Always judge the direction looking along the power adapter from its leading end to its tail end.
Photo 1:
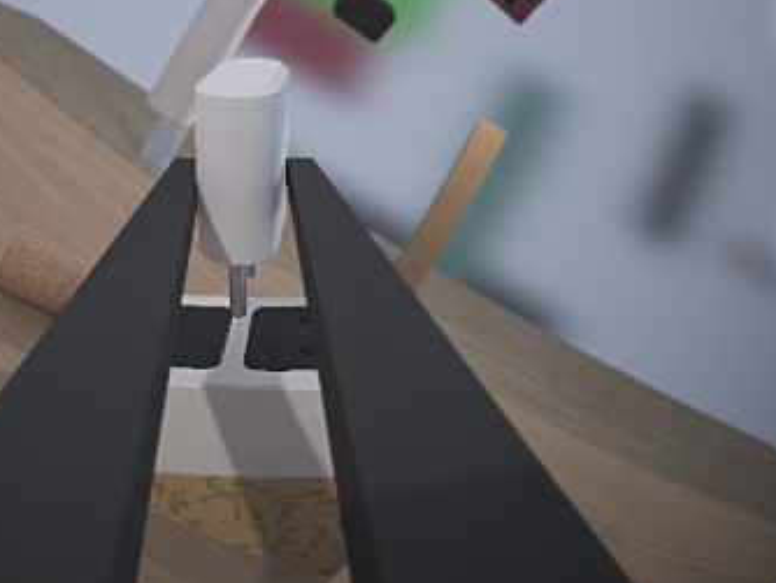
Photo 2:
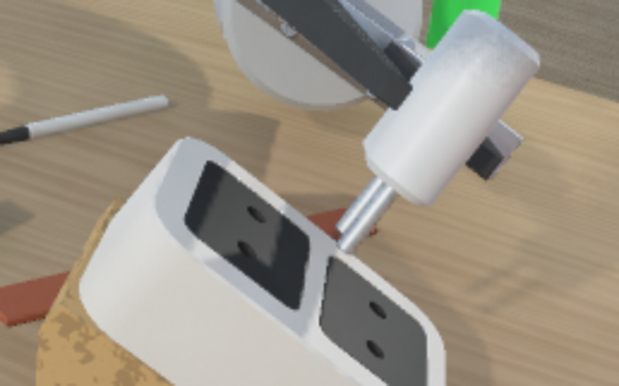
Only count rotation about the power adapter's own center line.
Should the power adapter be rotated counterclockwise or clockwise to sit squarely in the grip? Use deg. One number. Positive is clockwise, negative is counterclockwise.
+10

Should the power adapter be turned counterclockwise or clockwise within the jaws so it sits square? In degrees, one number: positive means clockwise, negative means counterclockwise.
+10
